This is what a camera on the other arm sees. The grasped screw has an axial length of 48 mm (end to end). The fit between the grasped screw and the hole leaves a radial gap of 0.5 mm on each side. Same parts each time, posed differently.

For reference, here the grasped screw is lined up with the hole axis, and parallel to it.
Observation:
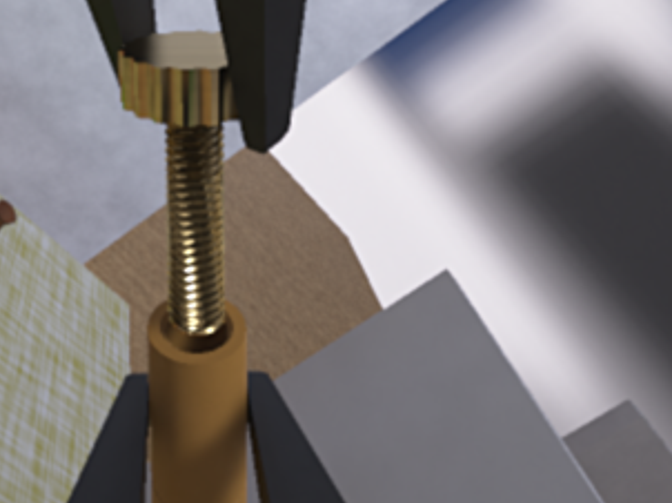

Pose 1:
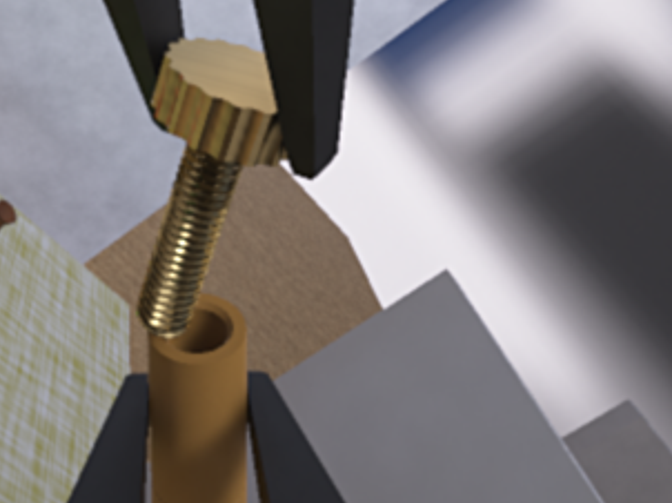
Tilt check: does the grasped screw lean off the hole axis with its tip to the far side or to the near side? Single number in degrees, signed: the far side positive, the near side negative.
8
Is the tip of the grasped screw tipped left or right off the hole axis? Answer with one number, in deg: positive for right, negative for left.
-16
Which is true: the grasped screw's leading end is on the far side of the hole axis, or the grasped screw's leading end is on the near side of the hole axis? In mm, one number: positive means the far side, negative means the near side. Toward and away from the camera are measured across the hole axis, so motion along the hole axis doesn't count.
0.7

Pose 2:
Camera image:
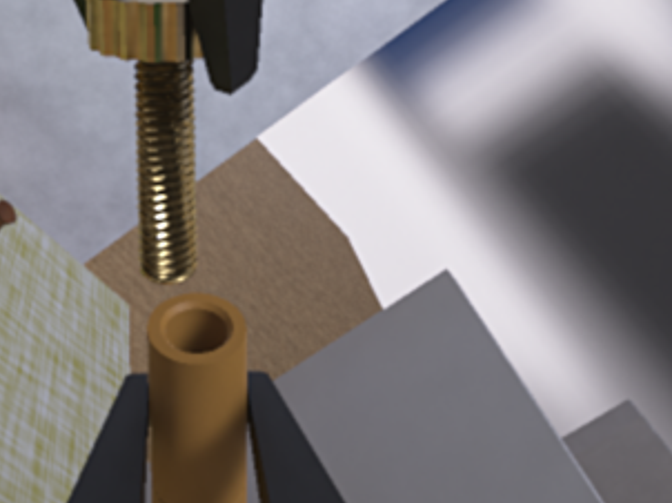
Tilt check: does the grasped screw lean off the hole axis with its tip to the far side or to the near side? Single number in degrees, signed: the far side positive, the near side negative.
0
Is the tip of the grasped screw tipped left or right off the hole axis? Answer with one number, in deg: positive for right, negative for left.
0
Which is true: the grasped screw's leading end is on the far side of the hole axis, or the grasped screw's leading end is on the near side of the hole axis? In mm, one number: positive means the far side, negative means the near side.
-0.8

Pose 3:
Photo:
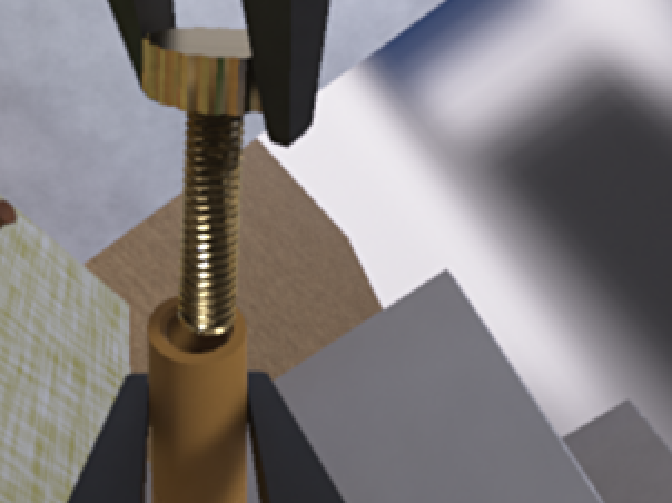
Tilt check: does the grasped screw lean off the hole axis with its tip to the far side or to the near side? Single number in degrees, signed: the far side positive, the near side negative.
-3
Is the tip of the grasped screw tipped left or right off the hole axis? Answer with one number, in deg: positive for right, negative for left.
-3
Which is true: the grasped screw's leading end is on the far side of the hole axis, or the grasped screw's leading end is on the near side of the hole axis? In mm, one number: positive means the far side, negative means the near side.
-1.5

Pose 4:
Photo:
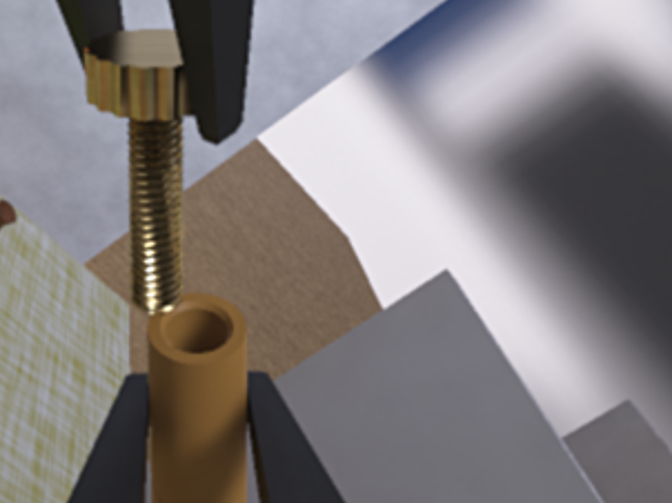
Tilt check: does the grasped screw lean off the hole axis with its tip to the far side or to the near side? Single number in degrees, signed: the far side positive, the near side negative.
1
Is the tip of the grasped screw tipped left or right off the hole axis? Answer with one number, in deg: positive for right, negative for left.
-1
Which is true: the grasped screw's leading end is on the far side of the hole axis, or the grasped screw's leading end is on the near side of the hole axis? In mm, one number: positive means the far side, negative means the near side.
6.9

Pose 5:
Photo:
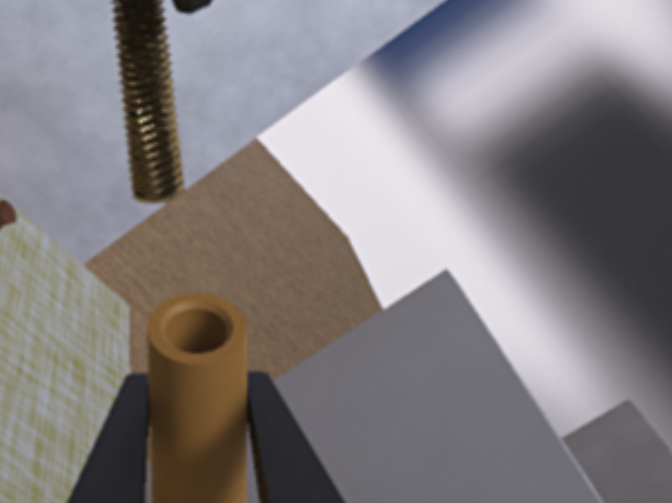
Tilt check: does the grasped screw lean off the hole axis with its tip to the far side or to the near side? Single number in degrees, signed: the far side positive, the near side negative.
-5
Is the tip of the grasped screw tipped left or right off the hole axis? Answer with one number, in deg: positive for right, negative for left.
5
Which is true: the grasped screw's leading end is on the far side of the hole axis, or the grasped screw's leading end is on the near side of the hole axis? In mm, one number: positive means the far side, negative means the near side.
7.3
